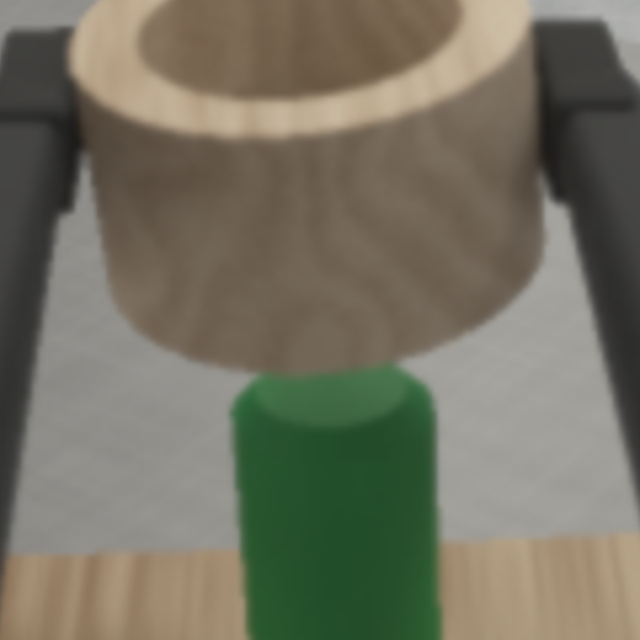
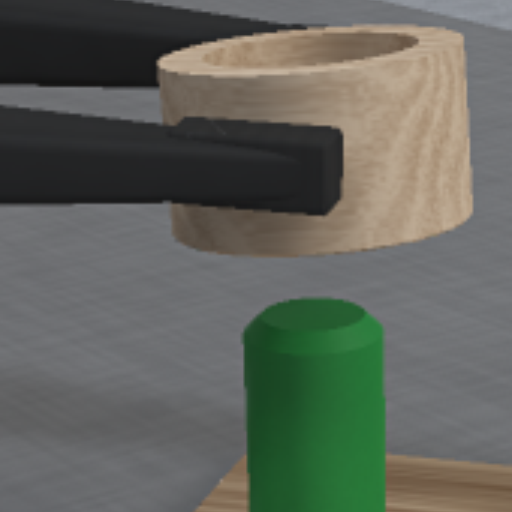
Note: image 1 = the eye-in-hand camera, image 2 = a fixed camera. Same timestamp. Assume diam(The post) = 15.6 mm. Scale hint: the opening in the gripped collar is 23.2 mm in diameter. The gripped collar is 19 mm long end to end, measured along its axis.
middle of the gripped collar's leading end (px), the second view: x=321, y=222
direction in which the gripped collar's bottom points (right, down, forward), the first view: [0.09, 0.87, 0.48]
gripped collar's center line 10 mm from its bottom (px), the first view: x=312, y=134
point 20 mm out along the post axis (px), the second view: x=308, y=139
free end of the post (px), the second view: x=312, y=314
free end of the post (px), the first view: x=331, y=386
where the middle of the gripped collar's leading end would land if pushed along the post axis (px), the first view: x=332, y=378
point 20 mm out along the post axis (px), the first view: x=320, y=146
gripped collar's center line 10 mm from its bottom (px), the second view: x=315, y=132
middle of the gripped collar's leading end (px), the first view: x=326, y=253
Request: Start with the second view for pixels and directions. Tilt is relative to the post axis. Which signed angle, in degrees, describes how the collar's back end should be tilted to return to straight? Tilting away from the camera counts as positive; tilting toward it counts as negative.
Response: -4°
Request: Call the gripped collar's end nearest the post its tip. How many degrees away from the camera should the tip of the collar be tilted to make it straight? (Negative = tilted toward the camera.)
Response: 4°
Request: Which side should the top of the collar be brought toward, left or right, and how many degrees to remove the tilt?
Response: Right, 3°
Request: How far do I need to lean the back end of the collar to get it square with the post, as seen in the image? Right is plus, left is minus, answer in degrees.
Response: 3°
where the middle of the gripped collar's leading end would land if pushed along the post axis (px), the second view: x=323, y=315
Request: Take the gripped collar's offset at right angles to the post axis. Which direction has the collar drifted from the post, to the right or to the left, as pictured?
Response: It has drifted to the right.
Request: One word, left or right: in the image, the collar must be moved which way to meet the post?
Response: left
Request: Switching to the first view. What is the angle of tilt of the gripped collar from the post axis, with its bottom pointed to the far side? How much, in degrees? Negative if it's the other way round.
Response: 4
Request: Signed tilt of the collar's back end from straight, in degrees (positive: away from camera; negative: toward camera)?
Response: -4°
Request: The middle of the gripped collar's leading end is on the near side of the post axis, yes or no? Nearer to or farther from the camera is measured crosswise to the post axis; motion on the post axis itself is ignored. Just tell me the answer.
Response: no
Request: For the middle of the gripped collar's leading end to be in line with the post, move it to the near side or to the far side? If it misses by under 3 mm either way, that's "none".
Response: none
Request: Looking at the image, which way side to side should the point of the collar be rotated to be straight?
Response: Left
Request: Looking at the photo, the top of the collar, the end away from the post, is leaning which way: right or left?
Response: left
